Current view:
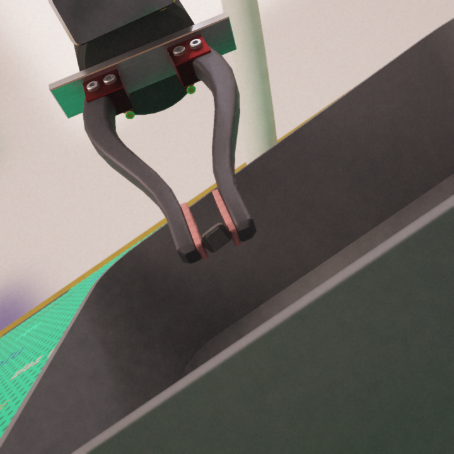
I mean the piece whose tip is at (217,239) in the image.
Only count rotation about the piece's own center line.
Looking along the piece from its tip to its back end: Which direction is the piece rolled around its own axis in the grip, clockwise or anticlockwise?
anticlockwise

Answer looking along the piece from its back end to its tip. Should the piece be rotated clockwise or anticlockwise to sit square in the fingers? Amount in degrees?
14 degrees anticlockwise

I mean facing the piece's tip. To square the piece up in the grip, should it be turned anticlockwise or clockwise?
clockwise

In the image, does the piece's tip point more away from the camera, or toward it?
toward
